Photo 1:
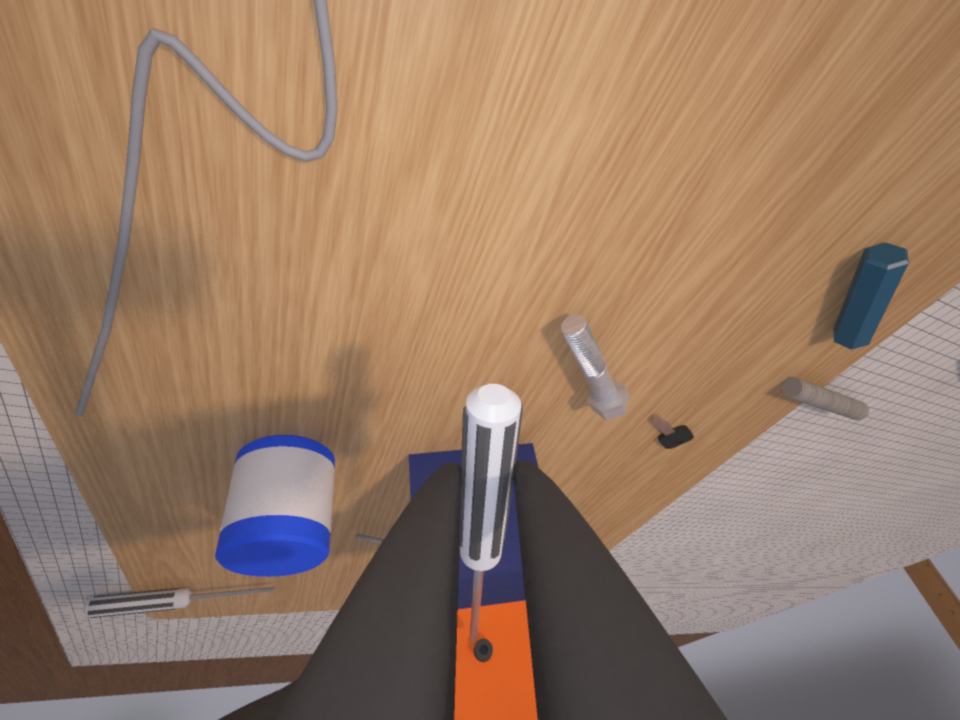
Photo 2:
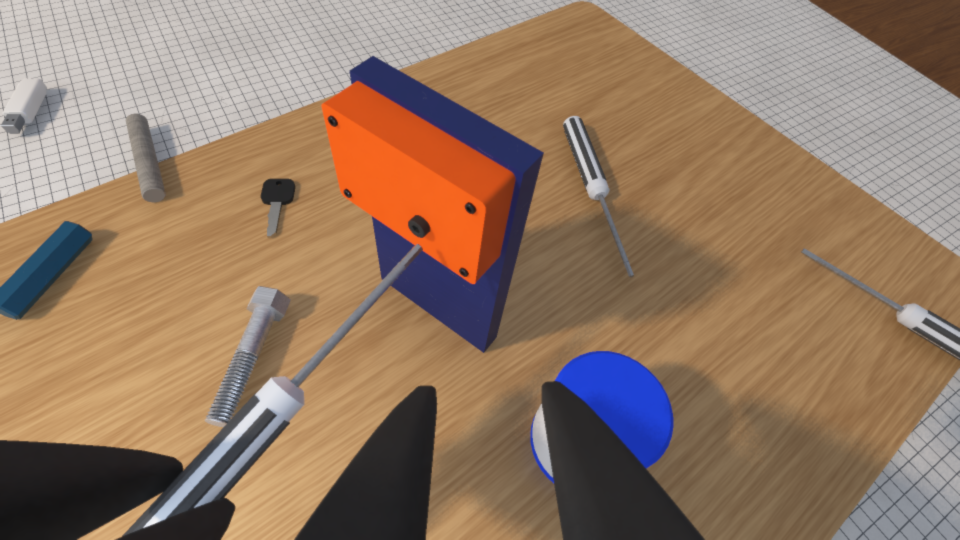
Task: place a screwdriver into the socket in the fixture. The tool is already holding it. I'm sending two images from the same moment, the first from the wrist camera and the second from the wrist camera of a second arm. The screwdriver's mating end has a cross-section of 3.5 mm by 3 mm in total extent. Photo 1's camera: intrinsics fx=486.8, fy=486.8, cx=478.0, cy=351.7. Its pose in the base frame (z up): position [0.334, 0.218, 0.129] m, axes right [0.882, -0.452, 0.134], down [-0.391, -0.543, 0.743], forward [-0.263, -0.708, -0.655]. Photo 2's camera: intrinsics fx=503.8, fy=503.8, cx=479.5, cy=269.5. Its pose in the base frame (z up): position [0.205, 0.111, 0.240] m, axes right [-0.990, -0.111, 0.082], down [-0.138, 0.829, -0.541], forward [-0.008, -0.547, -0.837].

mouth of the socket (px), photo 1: (483, 649)
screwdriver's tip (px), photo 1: (473, 638)
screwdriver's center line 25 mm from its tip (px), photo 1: (475, 610)
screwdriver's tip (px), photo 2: (419, 246)
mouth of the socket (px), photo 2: (415, 229)
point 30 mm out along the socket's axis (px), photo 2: (359, 282)
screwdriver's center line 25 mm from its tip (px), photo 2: (375, 295)
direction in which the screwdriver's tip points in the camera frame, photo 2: [0.61, -0.73, 0.30]
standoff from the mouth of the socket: 2 mm
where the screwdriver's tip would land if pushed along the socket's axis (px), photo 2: (424, 242)
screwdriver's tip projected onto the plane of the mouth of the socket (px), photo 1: (472, 639)
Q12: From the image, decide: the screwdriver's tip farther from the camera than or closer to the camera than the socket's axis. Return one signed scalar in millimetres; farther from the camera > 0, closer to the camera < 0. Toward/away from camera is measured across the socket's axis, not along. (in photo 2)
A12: 2
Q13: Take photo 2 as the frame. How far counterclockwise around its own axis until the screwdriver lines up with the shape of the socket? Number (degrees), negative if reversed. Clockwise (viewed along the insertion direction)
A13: 7
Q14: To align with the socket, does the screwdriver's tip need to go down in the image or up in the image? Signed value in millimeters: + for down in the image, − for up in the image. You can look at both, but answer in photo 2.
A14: -6
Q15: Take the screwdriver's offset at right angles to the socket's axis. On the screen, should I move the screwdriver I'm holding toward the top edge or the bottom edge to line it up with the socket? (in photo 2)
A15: top
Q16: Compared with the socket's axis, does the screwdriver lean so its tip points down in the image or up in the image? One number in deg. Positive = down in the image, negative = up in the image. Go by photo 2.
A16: -4
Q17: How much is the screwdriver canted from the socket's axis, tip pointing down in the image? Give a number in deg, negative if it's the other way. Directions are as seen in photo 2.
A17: -4
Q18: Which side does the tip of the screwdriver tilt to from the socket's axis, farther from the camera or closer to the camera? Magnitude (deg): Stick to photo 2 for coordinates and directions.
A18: 10° closer
